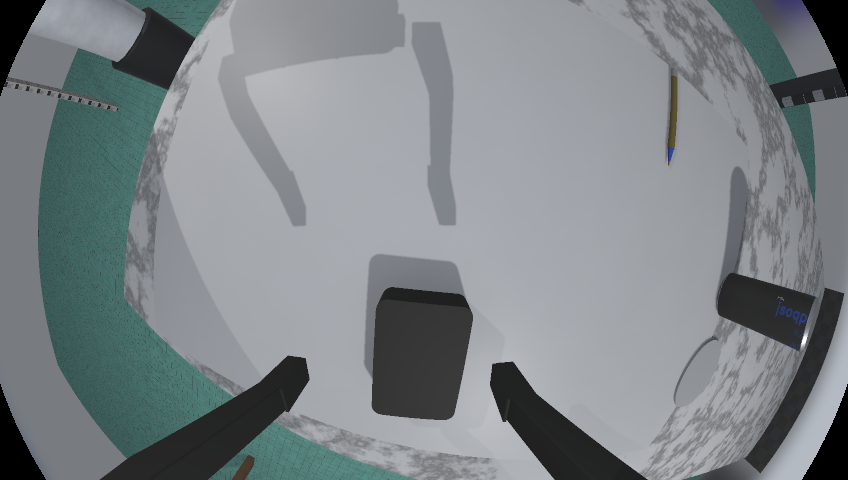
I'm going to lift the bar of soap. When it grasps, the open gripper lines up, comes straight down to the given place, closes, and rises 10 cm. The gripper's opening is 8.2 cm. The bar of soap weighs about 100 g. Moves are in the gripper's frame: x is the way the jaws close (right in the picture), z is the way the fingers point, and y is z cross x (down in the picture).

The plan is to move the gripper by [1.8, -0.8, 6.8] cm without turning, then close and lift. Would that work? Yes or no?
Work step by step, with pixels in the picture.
Open fingertips: [371, 305] and [495, 305]
Their height above the table: 0.7 cm
Way in: clear.
The fingers overlap it by 1.9 cm from their tips.
Width at the pads: 5.7 cm
Once gripped, the pads press on it about 5° from head-on.
Weight: about 100 g
Center of mass: [418, 358], 3.6 cm horizontally from the middle of where it's gripped
The pads can hold that.
Answer: Yes

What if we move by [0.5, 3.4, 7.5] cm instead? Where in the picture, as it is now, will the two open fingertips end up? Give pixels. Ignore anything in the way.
[359, 355] and [471, 356]

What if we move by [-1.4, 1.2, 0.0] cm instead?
[286, 384] and [457, 396]

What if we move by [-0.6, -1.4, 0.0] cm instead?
[291, 341] and [479, 348]

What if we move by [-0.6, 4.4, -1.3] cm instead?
[305, 449] and [473, 459]

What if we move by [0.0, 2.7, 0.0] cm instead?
[317, 412] and [484, 418]

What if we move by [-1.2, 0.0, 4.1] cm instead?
[315, 330] and [454, 335]

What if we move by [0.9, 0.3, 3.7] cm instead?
[347, 341] and [492, 342]
